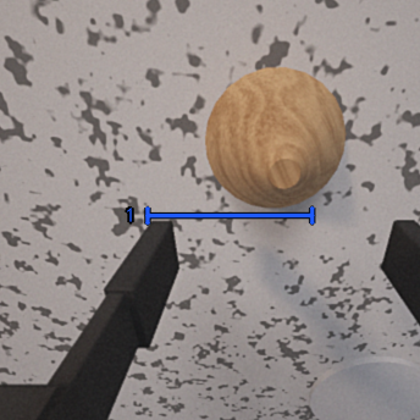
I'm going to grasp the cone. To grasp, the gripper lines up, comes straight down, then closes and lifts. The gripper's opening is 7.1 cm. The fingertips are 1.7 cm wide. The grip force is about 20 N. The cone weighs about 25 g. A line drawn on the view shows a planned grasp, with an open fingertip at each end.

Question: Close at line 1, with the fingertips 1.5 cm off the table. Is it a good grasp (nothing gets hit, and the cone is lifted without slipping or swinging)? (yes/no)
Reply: no
